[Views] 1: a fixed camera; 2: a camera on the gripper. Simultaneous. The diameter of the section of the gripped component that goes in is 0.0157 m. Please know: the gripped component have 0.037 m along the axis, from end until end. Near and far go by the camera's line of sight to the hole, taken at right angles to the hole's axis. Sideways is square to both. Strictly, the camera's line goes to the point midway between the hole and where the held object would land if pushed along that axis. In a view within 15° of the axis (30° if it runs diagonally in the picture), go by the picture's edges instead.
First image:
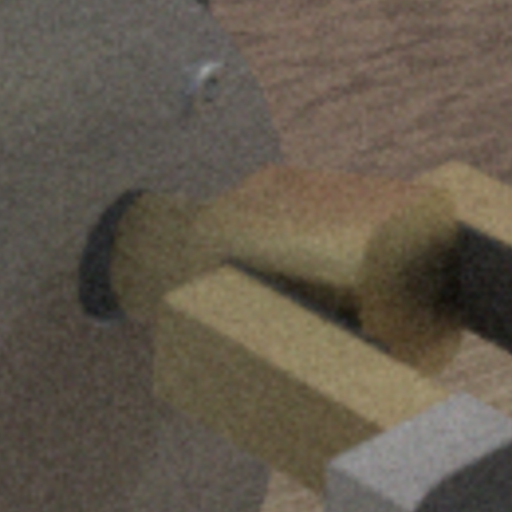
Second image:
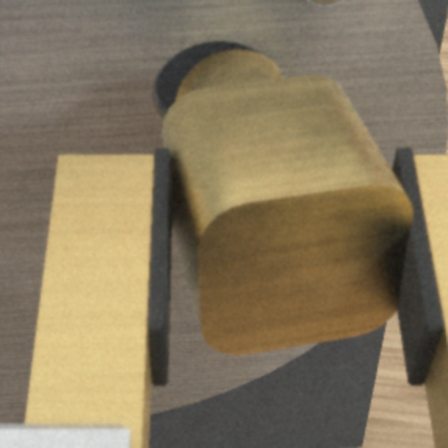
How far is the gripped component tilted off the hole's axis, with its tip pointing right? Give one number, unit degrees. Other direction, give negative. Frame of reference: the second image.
-7.6
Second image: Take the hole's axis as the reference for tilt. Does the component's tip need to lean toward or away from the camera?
It needs to lean toward the camera.
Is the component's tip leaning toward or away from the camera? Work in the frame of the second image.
It's leaning away from the camera.
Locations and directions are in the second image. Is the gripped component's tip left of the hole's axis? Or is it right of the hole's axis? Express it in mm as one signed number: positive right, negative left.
2
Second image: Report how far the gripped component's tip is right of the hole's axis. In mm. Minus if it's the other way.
2
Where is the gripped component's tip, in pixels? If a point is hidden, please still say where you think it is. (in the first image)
(144, 255)
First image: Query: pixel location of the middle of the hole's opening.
(124, 258)
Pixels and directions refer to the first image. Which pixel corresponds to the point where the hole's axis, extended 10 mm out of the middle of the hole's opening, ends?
(188, 283)
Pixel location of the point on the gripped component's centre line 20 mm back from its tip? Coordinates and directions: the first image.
(286, 278)
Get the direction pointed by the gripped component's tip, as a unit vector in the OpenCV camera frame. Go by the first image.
[-0.80, -0.03, 0.60]
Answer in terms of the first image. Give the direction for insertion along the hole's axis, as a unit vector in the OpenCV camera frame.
[-0.74, -0.19, 0.65]
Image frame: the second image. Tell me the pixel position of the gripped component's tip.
(230, 96)
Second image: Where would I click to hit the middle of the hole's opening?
(215, 91)
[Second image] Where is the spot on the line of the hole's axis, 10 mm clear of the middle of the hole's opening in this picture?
(222, 139)
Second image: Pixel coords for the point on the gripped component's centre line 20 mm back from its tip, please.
(266, 182)
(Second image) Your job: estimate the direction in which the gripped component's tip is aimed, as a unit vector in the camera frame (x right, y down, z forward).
[-0.20, -0.56, 0.80]
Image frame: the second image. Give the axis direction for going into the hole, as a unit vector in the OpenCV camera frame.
[-0.08, -0.68, 0.73]
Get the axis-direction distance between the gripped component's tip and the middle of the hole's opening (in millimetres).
1
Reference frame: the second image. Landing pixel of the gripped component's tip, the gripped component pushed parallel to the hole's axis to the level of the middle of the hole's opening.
(229, 90)
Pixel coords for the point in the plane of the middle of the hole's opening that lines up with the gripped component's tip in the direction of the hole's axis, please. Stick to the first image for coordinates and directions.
(135, 251)
